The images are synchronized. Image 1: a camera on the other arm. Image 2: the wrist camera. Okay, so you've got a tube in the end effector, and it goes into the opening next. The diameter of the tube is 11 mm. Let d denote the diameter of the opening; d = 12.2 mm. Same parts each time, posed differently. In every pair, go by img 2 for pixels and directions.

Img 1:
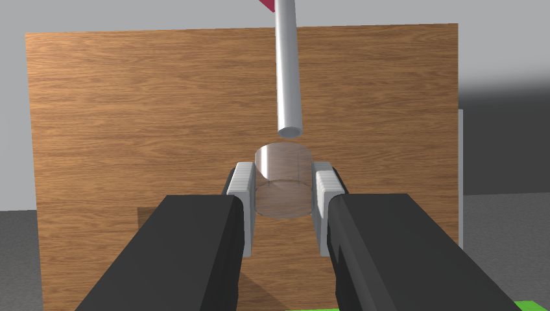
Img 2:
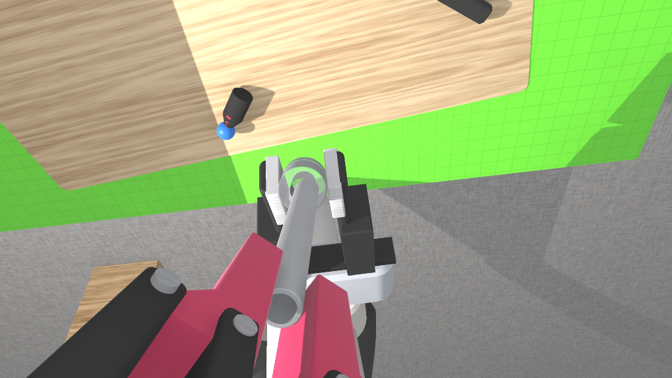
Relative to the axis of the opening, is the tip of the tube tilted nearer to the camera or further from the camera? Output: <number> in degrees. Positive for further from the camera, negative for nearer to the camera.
-1
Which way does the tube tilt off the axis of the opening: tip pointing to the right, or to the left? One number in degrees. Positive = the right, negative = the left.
1
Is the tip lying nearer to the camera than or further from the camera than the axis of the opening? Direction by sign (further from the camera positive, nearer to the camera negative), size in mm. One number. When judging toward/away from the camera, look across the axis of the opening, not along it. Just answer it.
-4.1
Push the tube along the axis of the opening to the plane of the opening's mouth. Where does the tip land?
[308, 183]
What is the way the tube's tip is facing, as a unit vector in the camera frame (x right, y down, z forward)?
[0.00, -0.28, 0.96]

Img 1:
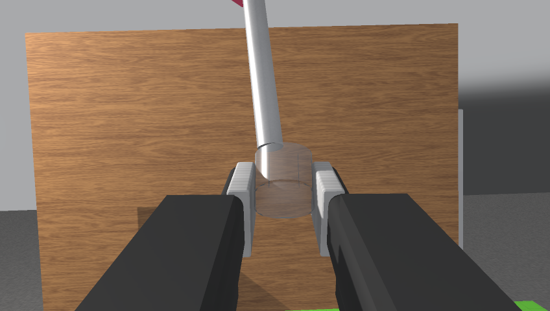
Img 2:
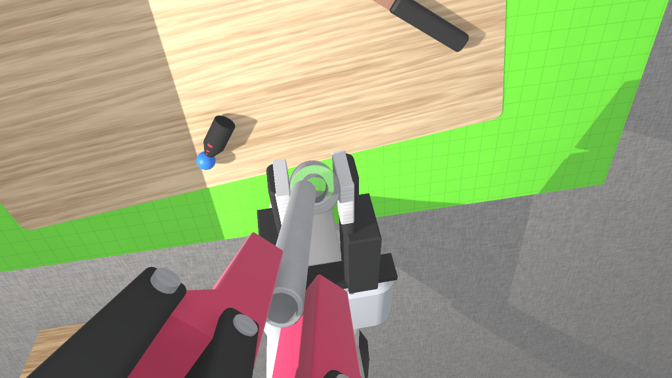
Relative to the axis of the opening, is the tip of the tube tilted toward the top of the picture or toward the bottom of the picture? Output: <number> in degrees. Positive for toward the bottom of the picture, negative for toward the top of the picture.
-7
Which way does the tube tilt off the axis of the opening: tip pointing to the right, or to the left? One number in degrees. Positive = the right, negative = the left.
5
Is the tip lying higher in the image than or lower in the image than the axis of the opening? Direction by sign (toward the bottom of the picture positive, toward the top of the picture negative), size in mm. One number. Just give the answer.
0.1
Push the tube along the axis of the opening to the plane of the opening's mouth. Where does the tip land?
[303, 190]
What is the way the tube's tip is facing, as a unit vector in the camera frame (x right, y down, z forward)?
[-0.01, -0.27, 0.96]
